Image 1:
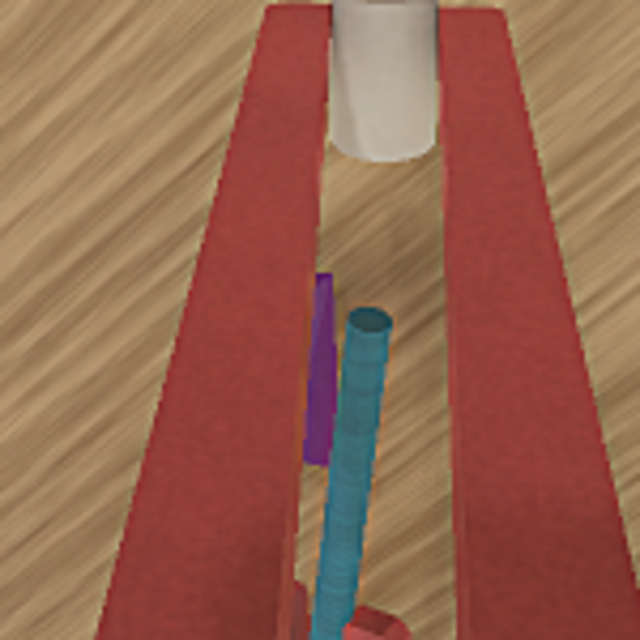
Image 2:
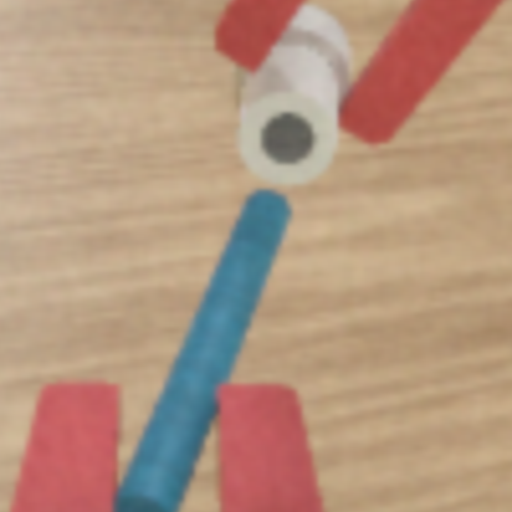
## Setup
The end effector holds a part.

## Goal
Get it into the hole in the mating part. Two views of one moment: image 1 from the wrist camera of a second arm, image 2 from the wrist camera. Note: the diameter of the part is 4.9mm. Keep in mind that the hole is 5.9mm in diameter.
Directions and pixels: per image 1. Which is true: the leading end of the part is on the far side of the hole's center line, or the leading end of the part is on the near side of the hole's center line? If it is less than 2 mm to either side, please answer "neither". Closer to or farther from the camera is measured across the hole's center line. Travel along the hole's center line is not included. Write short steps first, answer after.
Image 1: leading end at [369, 319], hole at [383, 138]
Image 2: leading end at [266, 212], hole at [287, 139]
Let g be the gap along the axis, d the offset away from image 1's camera, and s the offset to the right in image 1
s ≈ -1.3 mm
In image 1 it looks 19.6 mm out along the axis: 0.9 g - 0.44 d = 19.6
In image 2 it looks 7.4 mm out along the axis: 0.33 g + 0.82 d + 0.46 s = 7.4
Solving: g = 22.2 mm, d = 0.8 mm
Final answer: neither

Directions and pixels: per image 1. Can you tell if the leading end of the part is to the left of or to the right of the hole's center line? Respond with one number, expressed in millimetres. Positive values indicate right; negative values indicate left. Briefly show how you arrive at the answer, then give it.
Leading end at [369, 319], hole at [383, 138]
Gap along the axis ≈ 22.2 mm
Pushed straight in, it lands at [371, 135]
Its miss has a component of 12.6 px left
Scale that way ≈ 9.65 px/mm
Offset = 12.6 / 9.65 = 1.3 mm
Final answer: -1.3

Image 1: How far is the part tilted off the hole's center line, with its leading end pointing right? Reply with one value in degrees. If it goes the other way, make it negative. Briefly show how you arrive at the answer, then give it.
Leading end at [369, 319]
30 mm back along its center line: [343, 534]
If it were straight, that would be at [368, 545]
The difference has a component of 25.4 px left
At about 8.69 px/mm, that's 25.4 / 8.69 = 2.9 mm
Its rear end leans asin(2.9 / 30) = 6° that way, so its leading end points right
Final answer: 6

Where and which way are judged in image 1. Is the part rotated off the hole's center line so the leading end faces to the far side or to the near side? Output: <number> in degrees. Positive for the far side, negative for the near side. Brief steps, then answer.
Leading end at [369, 319]
30 mm back along its center line: [343, 534]
If it were straight, that would be at [368, 545]
The difference has a component of 9.7 px to the far side
At about 5.59 px/mm, that's 9.7 / 5.59 = 1.7 mm
Its rear end leans asin(1.7 / 30) = 3° that way, so its leading end points to the near side
Final answer: -3
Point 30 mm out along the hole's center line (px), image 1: [381, 385]
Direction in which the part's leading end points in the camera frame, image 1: [0.10, -0.90, -0.43]
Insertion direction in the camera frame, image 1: [0.01, -0.93, -0.38]
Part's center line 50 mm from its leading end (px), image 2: [175, 435]
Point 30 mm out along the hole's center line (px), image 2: [279, 242]
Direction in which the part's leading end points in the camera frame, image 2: [0.21, -0.44, 0.87]
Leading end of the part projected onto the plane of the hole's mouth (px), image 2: [273, 138]
